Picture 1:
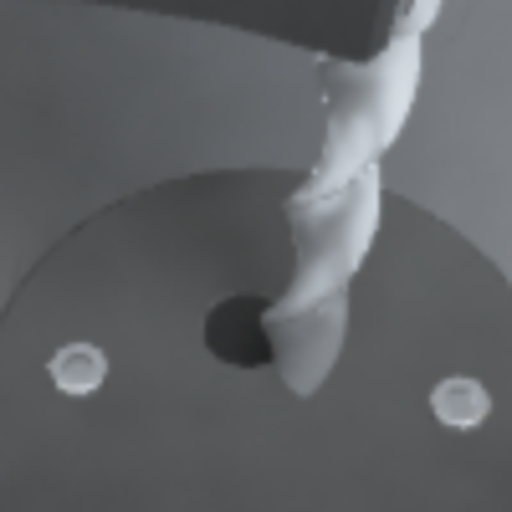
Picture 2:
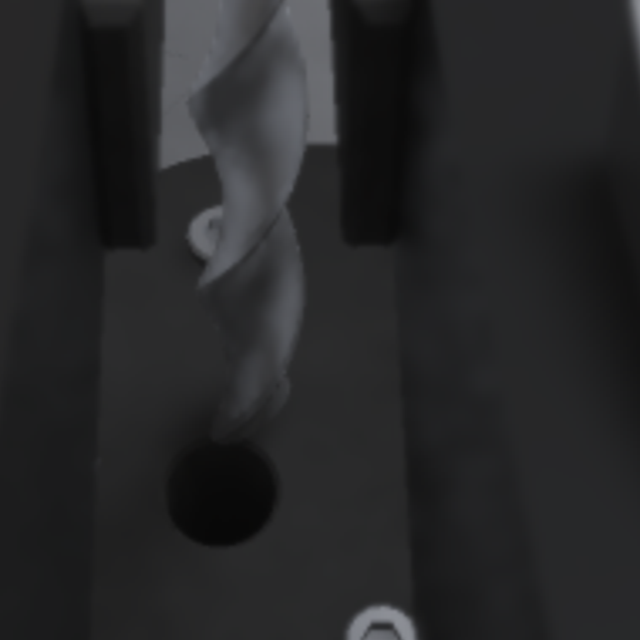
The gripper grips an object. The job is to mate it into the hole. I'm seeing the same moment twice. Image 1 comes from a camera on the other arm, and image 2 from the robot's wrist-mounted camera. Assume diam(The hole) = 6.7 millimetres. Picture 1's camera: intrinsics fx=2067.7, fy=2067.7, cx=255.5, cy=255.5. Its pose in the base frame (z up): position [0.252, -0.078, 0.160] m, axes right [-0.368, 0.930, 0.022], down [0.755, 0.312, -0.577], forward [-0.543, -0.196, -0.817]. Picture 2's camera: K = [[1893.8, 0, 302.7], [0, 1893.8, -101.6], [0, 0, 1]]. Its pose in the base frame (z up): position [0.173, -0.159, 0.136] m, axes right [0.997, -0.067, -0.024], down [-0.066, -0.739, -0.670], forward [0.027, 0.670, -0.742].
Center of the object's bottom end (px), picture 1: [293, 360]
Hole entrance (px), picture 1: [247, 327]
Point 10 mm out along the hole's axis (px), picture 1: [249, 253]
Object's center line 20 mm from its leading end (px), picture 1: [327, 223]
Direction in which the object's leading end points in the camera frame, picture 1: [-0.10, 0.51, 0.86]
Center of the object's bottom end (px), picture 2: [250, 409]
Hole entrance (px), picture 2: [220, 491]
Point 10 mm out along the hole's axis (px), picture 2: [210, 414]
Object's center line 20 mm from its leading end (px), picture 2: [249, 204]
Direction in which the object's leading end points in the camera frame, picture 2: [-0.01, 0.74, 0.67]
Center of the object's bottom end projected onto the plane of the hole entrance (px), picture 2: [251, 418]
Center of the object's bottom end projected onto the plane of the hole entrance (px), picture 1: [293, 368]

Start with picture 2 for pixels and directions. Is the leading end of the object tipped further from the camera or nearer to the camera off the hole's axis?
Nearer

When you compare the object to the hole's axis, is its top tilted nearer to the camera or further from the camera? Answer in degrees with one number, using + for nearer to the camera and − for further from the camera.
-6

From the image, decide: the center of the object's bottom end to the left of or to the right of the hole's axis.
Right

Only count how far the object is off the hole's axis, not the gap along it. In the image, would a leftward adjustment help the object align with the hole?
Yes

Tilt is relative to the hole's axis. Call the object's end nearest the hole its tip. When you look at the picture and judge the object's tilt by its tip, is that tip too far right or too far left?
The tip is too far left.

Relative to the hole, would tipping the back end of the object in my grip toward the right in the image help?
No

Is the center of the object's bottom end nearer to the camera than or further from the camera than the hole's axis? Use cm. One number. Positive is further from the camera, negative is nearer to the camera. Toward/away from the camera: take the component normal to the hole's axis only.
0.5

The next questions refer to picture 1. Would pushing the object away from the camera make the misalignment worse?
No

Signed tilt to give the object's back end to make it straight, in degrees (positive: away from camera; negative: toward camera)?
+4°

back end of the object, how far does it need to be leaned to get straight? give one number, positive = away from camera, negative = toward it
+4°
